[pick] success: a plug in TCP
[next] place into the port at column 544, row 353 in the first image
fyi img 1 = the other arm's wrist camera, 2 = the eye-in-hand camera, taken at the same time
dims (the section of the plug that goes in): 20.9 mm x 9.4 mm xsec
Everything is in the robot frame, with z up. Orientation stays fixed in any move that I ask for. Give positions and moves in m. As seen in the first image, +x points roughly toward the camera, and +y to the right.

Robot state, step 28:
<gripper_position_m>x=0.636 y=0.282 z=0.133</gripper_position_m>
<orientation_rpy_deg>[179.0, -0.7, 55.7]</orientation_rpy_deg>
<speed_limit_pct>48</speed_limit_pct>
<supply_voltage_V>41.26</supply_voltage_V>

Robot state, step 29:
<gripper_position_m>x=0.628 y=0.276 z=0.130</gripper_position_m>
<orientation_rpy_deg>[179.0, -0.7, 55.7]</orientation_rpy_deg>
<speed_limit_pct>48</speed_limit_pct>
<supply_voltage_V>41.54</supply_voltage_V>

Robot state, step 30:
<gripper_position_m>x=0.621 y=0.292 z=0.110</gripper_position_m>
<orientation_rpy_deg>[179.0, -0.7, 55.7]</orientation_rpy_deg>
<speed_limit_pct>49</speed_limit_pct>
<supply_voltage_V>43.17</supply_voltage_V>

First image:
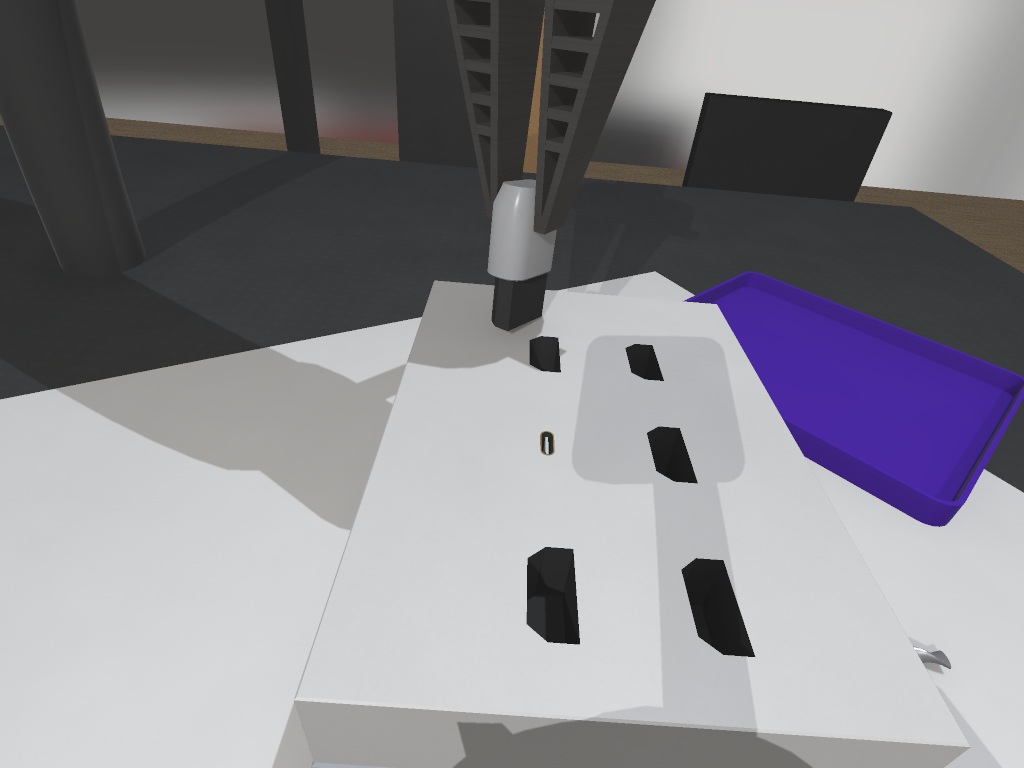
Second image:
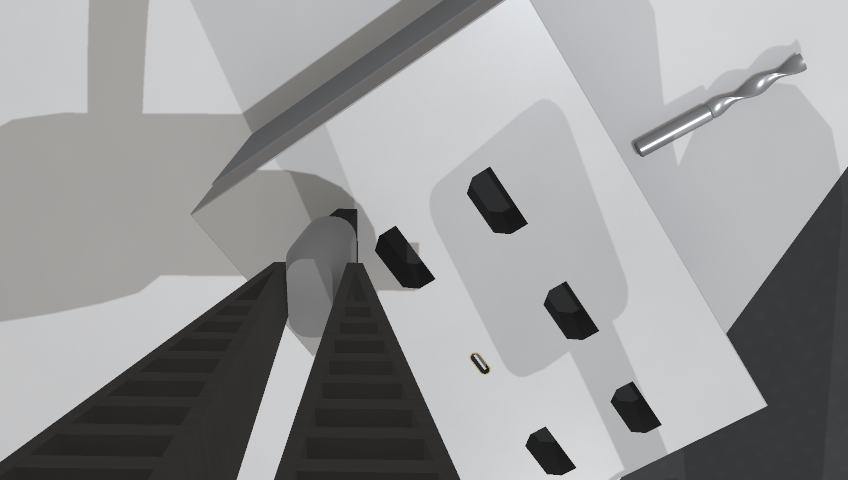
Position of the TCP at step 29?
x=0.628 y=0.276 z=0.130
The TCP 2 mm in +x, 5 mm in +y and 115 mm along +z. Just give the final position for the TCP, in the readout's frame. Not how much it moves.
x=0.623 y=0.297 z=0.225
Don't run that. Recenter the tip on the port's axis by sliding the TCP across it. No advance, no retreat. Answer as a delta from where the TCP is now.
x=0.016 y=0.011 z=0.000
